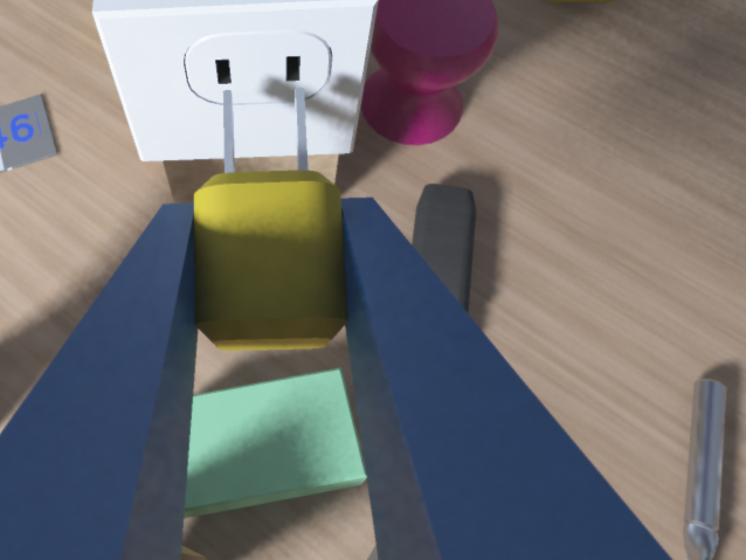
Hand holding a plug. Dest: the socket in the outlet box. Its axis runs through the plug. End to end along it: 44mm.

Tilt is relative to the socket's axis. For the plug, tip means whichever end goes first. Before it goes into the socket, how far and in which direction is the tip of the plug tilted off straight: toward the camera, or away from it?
12° toward the camera
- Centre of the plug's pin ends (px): [263, 95]
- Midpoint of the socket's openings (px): [258, 70]
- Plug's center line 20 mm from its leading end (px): [267, 202]
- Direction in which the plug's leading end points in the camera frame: [-0.02, -0.96, 0.27]
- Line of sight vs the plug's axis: 66°
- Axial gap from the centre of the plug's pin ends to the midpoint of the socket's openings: 5.5 mm
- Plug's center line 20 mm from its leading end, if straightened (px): [267, 193]
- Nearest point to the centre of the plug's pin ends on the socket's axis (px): [259, 95]
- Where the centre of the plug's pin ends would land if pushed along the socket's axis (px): [262, 70]
